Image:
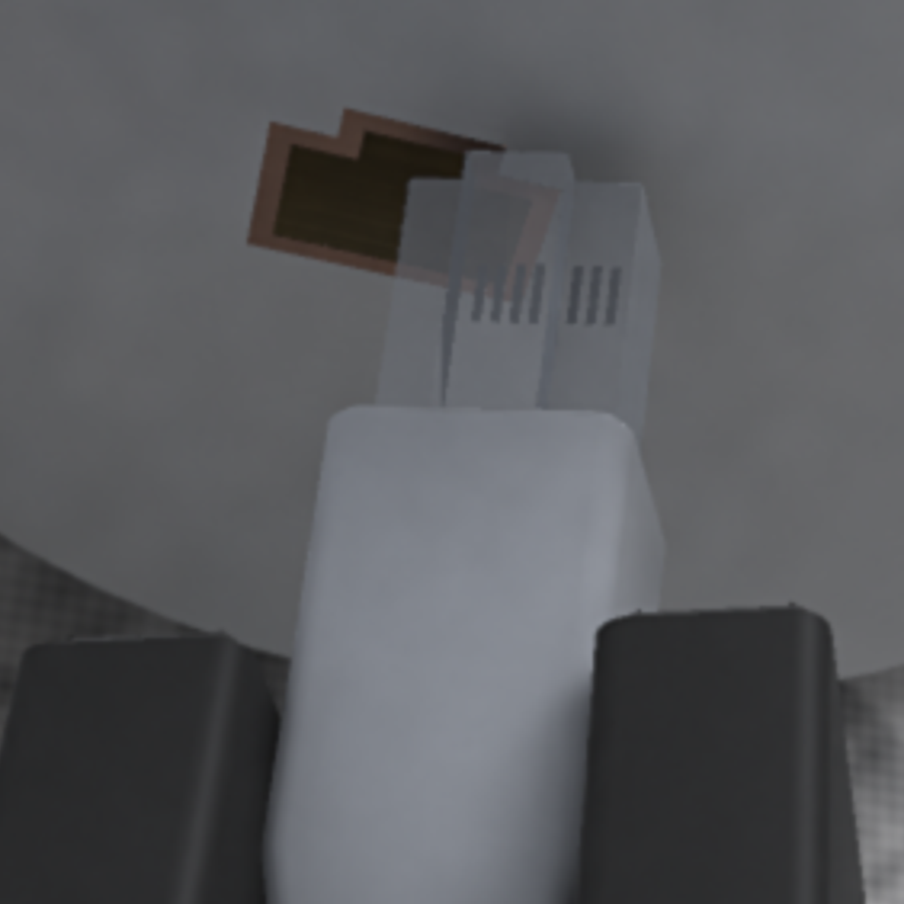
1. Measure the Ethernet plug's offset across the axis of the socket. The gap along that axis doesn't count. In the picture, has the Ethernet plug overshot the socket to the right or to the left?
It has overshot to the right.
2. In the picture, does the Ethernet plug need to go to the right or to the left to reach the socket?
It needs to go to the left.
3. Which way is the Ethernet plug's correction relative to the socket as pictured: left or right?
Left
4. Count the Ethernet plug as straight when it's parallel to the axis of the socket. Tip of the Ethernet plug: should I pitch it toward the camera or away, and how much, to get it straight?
Away, 5°
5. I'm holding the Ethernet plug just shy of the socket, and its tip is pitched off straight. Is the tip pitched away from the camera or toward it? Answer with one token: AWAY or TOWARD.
TOWARD
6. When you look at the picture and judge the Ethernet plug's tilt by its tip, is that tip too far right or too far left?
The tip is too far right.
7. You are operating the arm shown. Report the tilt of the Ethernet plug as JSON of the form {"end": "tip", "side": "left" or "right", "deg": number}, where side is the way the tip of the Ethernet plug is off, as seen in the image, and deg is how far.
{"end": "tip", "side": "right", "deg": 3}
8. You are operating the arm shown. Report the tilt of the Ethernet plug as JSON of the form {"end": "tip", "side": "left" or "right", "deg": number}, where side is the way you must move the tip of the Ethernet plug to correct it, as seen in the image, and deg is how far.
{"end": "tip", "side": "left", "deg": 3}
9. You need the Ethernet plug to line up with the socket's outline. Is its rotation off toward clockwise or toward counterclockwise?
It's off toward counterclockwise.
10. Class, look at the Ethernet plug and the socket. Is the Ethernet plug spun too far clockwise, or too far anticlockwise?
anticlockwise
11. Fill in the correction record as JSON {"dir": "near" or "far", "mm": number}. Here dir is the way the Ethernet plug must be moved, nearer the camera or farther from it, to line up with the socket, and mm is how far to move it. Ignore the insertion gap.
{"dir": "far", "mm": 4}
